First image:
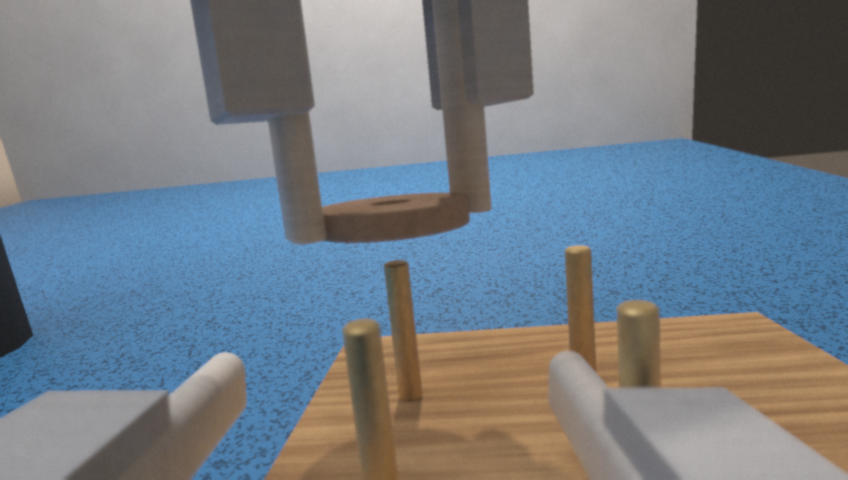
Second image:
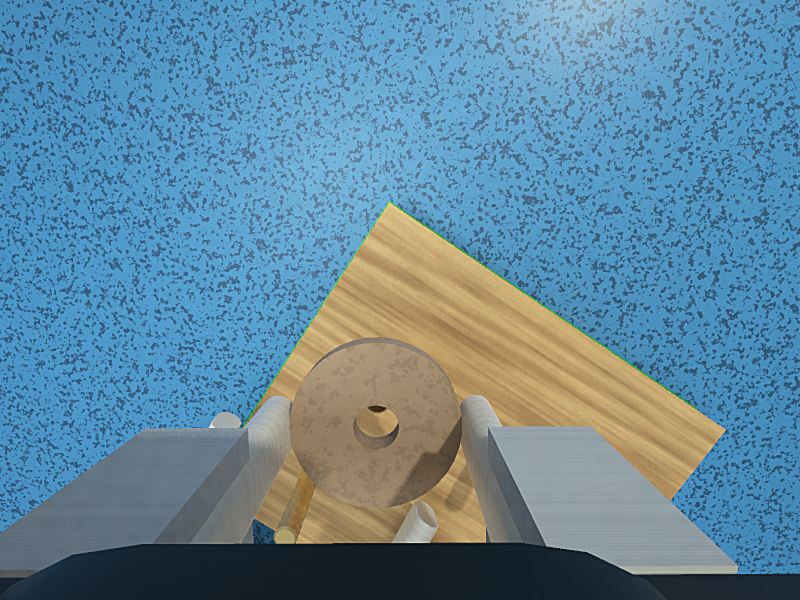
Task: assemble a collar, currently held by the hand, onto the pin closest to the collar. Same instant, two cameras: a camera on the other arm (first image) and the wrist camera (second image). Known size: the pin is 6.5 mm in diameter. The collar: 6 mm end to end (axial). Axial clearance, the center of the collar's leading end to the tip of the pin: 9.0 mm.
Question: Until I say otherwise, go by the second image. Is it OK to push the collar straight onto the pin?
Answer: Yes. It's lined up and straight, so slide it straight on.
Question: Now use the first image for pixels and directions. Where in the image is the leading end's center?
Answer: (393, 227)
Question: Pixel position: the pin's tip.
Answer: (395, 262)
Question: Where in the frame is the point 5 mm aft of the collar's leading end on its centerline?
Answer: (391, 208)
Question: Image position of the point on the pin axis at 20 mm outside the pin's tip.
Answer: (387, 184)
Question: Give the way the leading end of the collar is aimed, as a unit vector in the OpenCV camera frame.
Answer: [0.09, 0.98, 0.18]
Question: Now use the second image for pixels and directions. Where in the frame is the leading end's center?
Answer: (377, 416)
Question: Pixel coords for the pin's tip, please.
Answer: (377, 402)
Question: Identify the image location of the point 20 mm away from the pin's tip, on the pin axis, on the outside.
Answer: (373, 435)
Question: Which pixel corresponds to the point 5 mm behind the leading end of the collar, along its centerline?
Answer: (376, 424)
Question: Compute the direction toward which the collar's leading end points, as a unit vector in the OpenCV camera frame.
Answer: [-0.01, -0.12, 0.99]
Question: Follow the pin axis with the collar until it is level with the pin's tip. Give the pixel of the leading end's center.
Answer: (379, 403)
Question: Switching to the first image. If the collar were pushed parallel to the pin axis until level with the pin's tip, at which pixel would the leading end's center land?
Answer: (397, 262)
